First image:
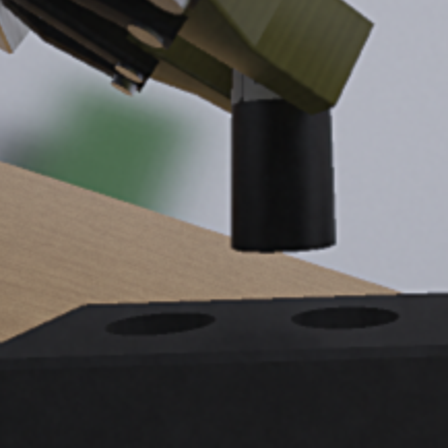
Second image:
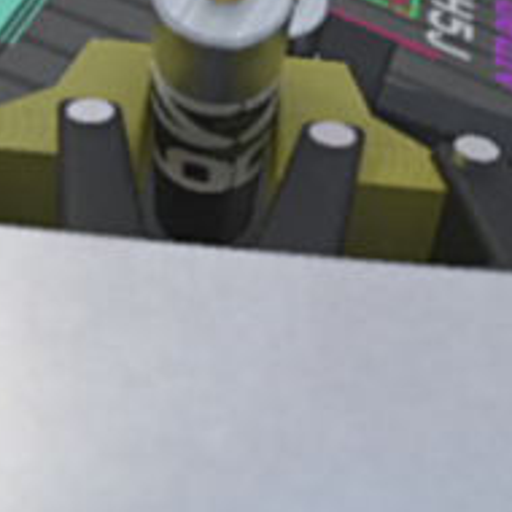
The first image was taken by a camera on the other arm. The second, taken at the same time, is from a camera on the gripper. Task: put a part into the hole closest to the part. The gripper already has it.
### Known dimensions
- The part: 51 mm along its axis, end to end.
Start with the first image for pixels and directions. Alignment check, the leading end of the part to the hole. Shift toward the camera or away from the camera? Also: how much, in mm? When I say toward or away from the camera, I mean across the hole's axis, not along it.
away, 3.5 mm
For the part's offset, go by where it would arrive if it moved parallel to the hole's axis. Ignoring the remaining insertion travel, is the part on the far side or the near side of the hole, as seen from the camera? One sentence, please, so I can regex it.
It is on the near side.
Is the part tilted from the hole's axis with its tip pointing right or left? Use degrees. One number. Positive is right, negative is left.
-0.2
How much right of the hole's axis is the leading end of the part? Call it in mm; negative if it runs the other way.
-7.9
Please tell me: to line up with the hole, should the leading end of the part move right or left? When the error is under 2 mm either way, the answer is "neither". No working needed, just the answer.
right
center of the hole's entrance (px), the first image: x=344, y=316
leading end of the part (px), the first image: x=283, y=248
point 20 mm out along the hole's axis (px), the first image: x=337, y=164
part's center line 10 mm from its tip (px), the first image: x=282, y=170
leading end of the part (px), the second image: x=203, y=205
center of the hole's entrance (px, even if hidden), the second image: x=203, y=181
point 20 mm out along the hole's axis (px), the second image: x=207, y=114
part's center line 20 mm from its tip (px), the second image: x=210, y=136
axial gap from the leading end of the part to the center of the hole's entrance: 9.3 mm
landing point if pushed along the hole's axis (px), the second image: x=201, y=232
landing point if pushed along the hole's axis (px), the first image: x=285, y=324
